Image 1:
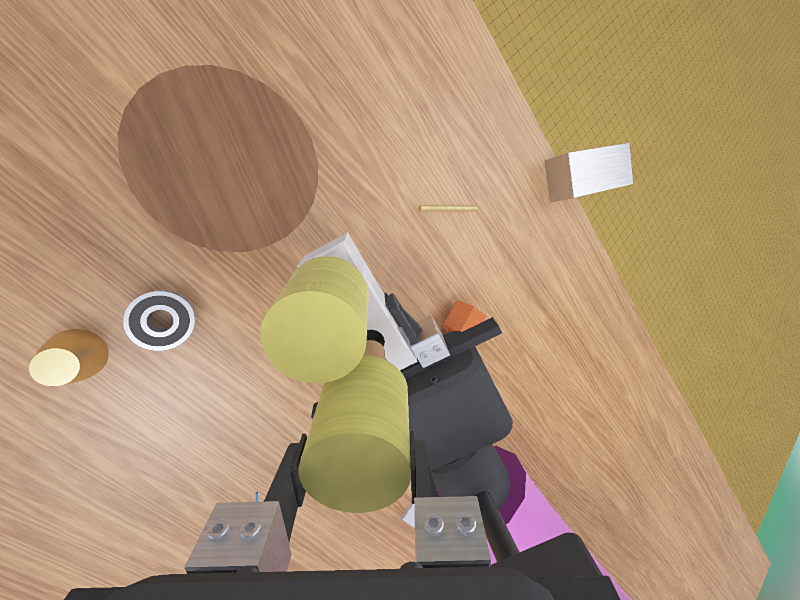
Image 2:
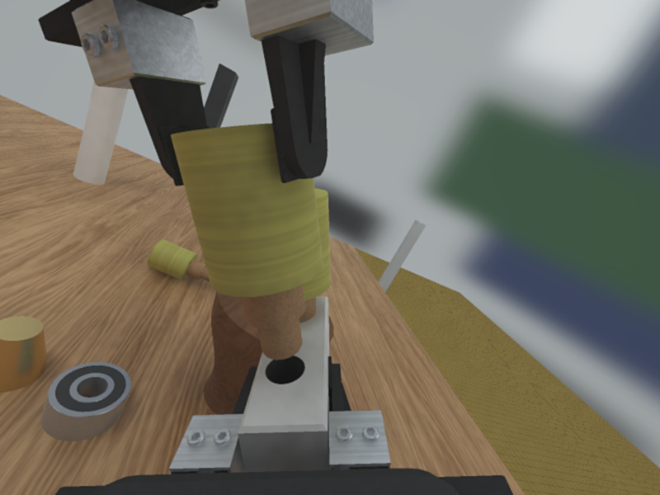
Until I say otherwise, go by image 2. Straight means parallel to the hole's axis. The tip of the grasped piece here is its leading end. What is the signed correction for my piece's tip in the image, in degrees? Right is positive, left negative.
-3°
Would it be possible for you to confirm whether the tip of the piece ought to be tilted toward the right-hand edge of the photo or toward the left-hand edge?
It ought to be tilted toward the left-hand edge.
